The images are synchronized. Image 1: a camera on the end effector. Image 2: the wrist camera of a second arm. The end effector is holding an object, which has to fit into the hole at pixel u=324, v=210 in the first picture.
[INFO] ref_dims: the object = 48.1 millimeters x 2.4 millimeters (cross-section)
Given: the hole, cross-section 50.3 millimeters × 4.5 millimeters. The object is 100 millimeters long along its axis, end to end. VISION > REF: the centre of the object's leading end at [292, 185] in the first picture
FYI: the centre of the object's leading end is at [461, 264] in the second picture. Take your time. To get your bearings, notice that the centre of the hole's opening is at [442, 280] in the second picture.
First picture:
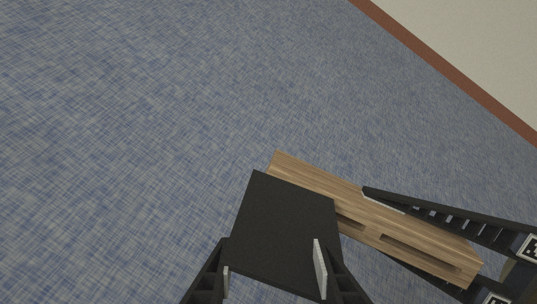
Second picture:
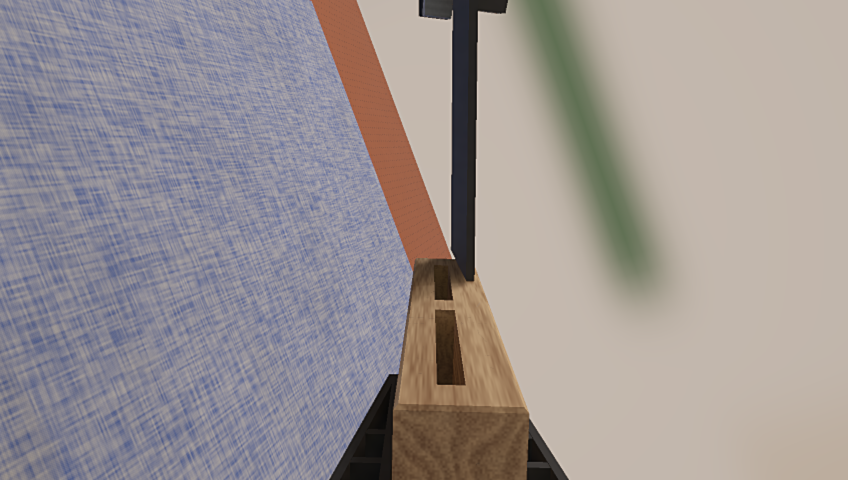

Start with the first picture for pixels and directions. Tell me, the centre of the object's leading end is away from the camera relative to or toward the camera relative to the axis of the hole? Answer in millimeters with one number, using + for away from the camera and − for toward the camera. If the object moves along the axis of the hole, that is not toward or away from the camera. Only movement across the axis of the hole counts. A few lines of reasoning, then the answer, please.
The first picture: leading end at [292, 185], hole at [324, 210]
The second picture: leading end at [461, 264], hole at [442, 280]
Let g be the gap along the axis, d the offset away from the first picture's camera, and s the offset to the right in the first picture
s ≈ -18.3 mm
In the first picture it looks -15.0 mm out along the axis: 0.37 g + 0.92 d + 0.09 s = -15.0
In the second picture it looks 5.2 mm out along the axis: 0.98 g - 0.08 d - 0.17 s = 5.2
Solving: g = 0.9 mm, d = -14.9 mm
Final answer: -14.9
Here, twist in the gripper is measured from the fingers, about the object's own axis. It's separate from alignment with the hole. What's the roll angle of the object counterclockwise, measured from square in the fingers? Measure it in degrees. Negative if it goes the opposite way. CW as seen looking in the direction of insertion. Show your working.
Across its leading end, its midline runs from [252, 170] to [332, 200]
Square in the fingers, that would run from [250, 183] to [335, 187]
So it's rolled about 19° clockwise
Final answer: -19
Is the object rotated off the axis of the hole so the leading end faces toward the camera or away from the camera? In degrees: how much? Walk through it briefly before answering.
Leading end at [292, 185]
50 mm back along its center line: [289, 224]
If it were straight, that would be at [287, 221]
The difference has a component of 3.6 px away from the camera
At about 2.05 px/mm, that's 3.6 / 2.05 = 1.8 mm
Its rear end leans asin(1.8 / 50) = 2° that way, so its leading end points toward the camera
Final answer: toward, 2 degrees
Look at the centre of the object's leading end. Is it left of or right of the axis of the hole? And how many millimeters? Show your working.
Leading end at [292, 185], hole at [324, 210]
Gap along the axis ≈ 0.9 mm
Pushed straight in, it lands at [292, 185]
Its miss has a component of 32.5 px left
Scale that way ≈ 1.77 px/mm
Offset = 32.5 / 1.77 = 18.4 mm
Final answer: left, 18.4 mm
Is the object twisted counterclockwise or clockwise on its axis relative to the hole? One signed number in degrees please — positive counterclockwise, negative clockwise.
3
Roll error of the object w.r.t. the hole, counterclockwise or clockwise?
counterclockwise
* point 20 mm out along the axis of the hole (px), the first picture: [325, 225]
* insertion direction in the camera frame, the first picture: [0.10, -0.25, 0.96]
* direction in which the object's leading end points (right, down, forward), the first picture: [0.08, -0.29, 0.96]
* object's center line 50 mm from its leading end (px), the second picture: [462, 99]
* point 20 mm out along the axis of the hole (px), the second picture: [444, 208]
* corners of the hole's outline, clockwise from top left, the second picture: [433, 265], [448, 265], [453, 300], [434, 300]
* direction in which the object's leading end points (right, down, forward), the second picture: [0.00, 0.99, 0.17]
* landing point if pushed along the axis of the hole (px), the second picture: [461, 267]
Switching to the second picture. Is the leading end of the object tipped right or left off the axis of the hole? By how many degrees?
right, 1 degree
